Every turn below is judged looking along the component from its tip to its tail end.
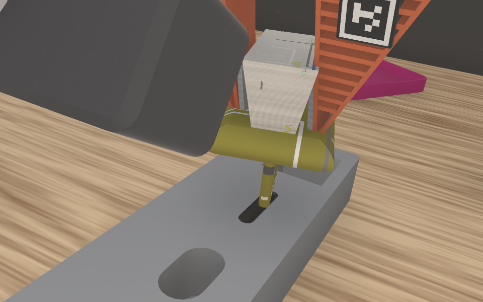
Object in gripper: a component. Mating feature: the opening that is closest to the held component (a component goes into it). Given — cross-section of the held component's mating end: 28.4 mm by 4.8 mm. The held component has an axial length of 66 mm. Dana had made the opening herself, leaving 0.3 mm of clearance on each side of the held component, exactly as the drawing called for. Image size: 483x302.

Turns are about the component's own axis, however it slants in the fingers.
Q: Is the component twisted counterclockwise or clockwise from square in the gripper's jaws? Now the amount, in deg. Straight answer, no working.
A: clockwise, 18 degrees
